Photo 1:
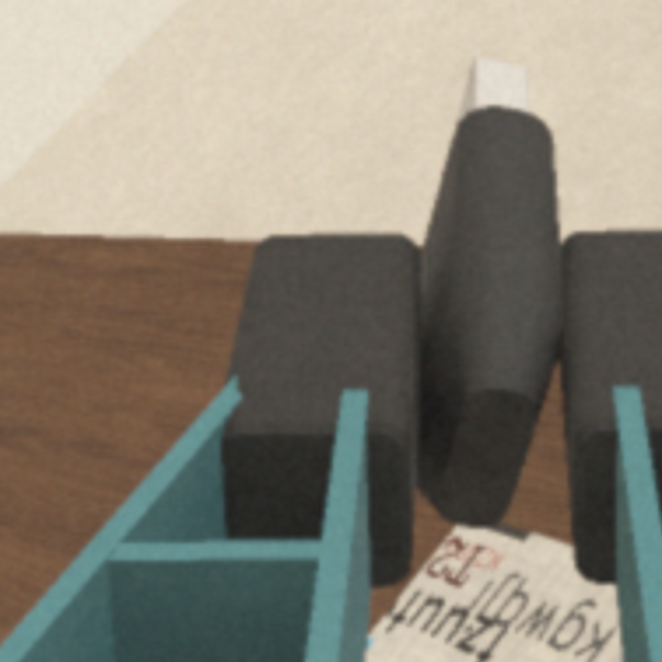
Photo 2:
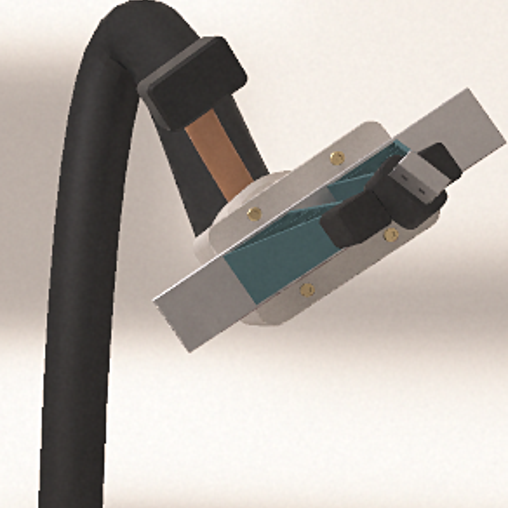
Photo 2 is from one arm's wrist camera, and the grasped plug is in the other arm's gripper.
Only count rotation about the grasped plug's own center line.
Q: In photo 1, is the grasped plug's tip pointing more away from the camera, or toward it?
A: Away
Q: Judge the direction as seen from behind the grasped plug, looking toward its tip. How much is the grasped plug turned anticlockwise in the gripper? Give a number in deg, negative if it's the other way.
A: -14
